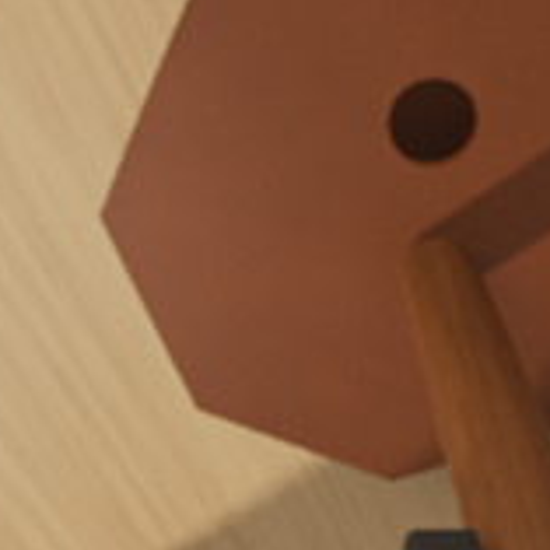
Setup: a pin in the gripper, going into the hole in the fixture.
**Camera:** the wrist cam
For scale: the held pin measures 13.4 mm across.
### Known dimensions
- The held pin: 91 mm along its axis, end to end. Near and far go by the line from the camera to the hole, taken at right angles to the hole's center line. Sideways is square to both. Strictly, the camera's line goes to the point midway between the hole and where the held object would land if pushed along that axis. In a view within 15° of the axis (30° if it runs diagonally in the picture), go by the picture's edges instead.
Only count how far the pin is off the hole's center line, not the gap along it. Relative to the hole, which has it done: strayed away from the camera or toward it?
away
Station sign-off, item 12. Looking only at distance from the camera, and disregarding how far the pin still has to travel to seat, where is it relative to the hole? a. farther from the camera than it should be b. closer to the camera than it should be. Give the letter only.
a
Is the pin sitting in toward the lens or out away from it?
out
